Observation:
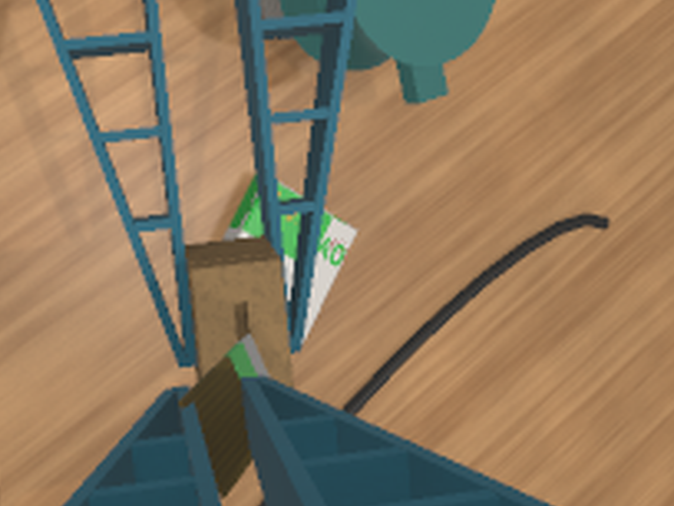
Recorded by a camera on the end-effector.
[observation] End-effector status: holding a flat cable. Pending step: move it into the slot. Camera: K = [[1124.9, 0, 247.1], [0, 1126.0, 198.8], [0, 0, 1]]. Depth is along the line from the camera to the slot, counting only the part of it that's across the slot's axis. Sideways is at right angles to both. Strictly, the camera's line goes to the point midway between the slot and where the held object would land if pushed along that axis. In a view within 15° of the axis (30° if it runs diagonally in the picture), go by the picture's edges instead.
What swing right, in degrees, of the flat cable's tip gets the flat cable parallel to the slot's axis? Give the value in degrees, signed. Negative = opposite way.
-24
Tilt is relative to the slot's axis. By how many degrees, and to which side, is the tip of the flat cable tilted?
24° to the right
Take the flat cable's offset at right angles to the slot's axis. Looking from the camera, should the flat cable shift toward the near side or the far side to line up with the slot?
Far side
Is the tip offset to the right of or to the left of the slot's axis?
Right
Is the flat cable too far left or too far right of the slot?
right
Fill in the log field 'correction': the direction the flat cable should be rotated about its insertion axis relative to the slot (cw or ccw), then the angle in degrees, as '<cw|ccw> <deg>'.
cw 19
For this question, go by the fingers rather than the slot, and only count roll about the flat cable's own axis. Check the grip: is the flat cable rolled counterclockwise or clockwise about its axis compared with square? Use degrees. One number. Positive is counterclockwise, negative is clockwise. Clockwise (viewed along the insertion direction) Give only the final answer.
19
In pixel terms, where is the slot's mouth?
[244, 345]
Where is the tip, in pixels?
[265, 375]
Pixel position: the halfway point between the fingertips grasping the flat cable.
[218, 411]
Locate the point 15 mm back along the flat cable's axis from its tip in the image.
[235, 410]
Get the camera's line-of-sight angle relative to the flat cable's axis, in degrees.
26 degrees
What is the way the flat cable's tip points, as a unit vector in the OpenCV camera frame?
[0.31, -0.19, 0.93]
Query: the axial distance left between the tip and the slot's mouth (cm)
2.45 cm
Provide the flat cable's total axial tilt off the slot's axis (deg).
25 degrees
